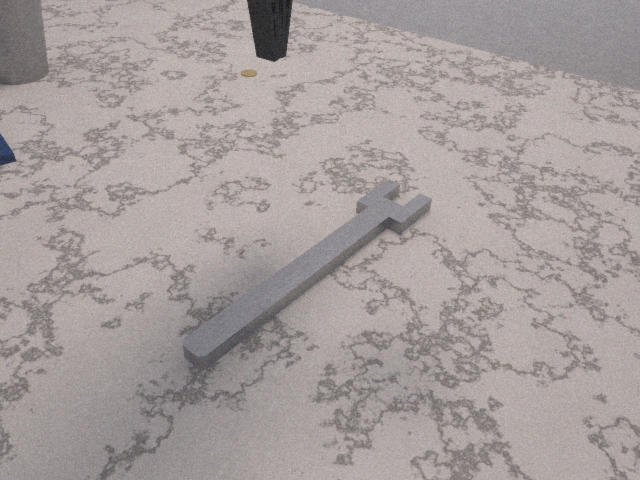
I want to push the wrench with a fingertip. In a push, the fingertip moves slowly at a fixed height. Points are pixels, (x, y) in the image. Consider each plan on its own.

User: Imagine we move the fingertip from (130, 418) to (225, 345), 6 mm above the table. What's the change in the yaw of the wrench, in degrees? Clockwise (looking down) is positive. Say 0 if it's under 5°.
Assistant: 0

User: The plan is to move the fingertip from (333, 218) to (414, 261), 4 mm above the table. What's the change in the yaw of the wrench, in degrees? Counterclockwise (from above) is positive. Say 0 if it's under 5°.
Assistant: -29

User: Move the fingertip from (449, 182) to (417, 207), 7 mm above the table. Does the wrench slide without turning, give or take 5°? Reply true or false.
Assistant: true

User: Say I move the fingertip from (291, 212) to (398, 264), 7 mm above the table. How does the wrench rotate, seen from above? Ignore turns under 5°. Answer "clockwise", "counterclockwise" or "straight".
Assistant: clockwise

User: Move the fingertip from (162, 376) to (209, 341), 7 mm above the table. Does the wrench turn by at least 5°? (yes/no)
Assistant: no

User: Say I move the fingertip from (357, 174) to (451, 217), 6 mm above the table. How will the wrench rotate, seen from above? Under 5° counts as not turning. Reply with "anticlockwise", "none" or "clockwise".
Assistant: clockwise

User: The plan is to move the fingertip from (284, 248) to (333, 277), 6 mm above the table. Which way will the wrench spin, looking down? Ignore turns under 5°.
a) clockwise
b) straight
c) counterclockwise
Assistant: c

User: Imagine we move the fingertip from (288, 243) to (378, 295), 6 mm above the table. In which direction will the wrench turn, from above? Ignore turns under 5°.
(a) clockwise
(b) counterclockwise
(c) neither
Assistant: b

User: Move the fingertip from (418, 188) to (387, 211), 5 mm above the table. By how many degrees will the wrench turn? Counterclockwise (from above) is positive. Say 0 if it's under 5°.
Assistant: 0

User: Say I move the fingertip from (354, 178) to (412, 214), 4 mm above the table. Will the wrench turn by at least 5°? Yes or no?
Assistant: Yes

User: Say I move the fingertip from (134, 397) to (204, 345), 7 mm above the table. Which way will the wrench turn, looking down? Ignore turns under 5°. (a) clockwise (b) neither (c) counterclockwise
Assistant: b

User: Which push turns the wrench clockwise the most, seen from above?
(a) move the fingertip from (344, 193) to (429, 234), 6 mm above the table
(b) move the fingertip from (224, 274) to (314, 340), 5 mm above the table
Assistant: (a)
